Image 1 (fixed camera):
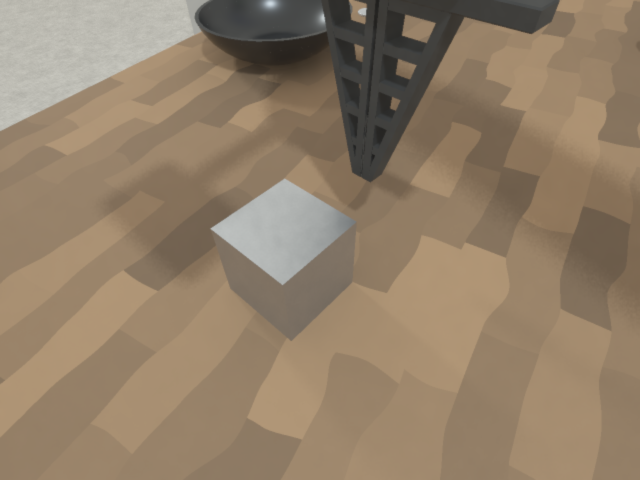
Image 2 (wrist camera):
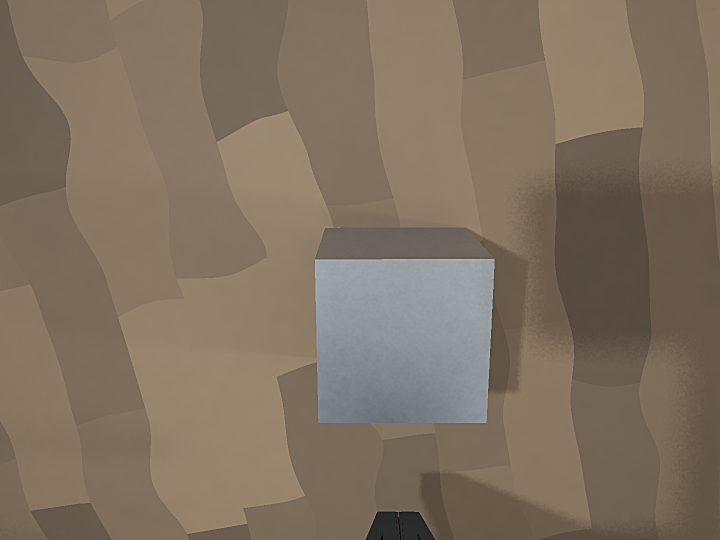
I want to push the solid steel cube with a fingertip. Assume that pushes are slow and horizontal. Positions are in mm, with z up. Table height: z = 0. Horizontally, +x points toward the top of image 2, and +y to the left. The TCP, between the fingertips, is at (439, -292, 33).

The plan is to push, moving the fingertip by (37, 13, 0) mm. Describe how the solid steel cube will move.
It slides, and turns clockwise by about 15° (seen from above).
